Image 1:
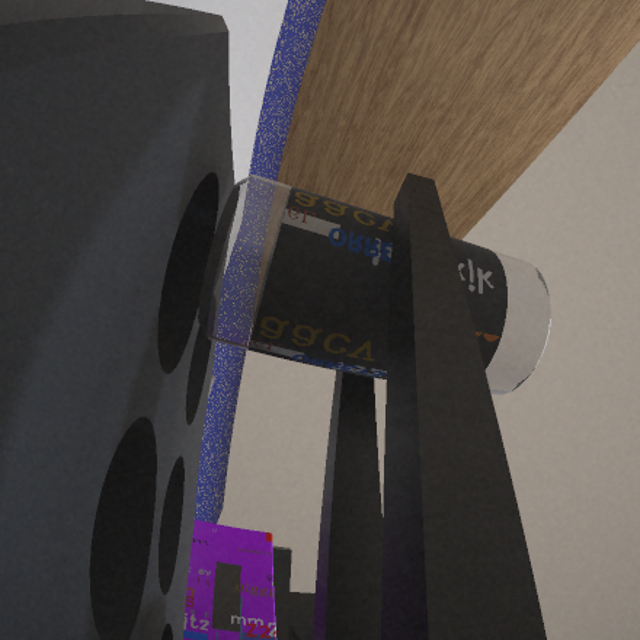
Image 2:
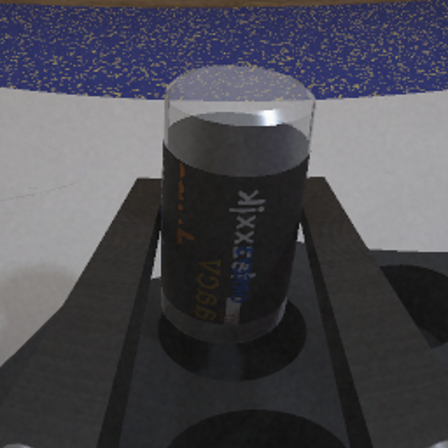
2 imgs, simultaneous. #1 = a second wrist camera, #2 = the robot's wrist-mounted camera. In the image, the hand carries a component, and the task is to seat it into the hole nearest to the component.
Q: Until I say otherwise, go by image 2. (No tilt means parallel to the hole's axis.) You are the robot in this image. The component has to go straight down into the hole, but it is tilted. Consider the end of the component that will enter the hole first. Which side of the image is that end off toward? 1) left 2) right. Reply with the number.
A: 1
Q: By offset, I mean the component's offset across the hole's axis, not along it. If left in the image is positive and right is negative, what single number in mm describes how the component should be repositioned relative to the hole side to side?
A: -2 mm
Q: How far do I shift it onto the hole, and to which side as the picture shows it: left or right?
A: 2 mm to the right
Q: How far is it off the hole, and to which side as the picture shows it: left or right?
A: 2 mm to the left
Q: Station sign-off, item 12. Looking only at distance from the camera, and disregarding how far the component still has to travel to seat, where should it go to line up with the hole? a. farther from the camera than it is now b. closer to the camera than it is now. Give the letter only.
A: b
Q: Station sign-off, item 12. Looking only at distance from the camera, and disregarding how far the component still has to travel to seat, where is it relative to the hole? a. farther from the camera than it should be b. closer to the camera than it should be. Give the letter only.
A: a
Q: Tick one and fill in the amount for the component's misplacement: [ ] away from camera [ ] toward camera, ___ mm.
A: Away from camera, 4 mm
